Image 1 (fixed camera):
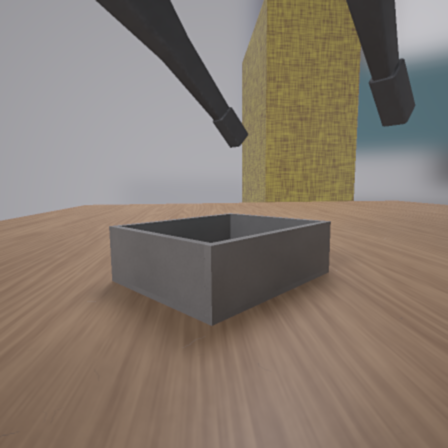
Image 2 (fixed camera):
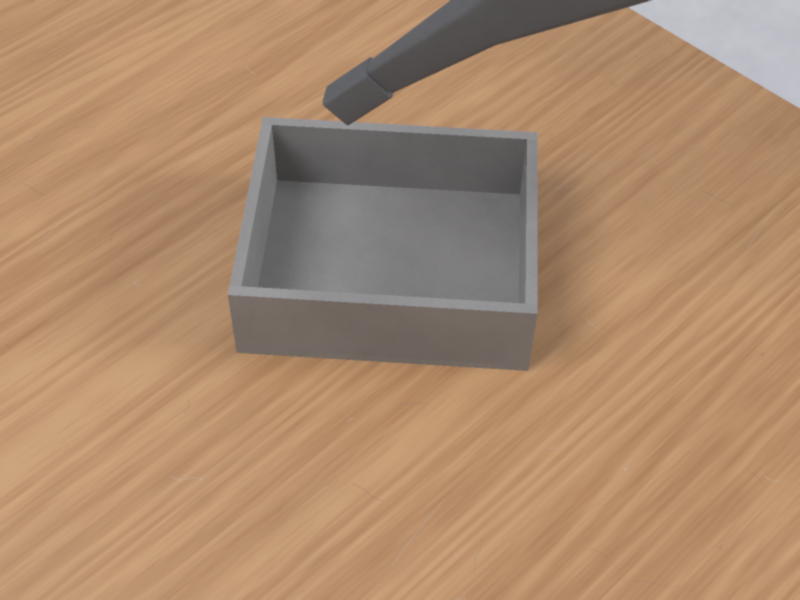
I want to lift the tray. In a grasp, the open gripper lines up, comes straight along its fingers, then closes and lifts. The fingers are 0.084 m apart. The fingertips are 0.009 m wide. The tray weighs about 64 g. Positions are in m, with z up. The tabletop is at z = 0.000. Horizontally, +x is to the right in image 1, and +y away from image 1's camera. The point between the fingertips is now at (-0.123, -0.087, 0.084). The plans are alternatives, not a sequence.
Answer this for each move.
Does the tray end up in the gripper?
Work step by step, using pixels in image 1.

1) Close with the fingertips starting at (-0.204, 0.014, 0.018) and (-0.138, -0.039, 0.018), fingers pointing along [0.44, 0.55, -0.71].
Open fingertips: (178, 229) and (261, 239)
Their height above the table: 0.018 m
Way in: clear.
The fingers overlap it by 0.026 m from their tips.
Width at the pads: 0.005 m
Once gripped, the pads press on it head-on.
Weight: about 64 g
Center of mass: (224, 257)
The pads can hold that.
Answer: Yes

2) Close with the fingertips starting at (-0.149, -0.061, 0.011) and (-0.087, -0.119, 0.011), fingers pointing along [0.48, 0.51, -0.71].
Open fingertips: (248, 257) and (394, 286)
Their height above the table: 0.011 m
Way in: clear.
The fingers overlap it by 0.036 m from their tips.
Width at the pads: 0.004 m
Once gripped, the pads press on it head-on.
Weight: about 64 g
Center of mass: (224, 257)
The pads can hold that.
Answer: Yes
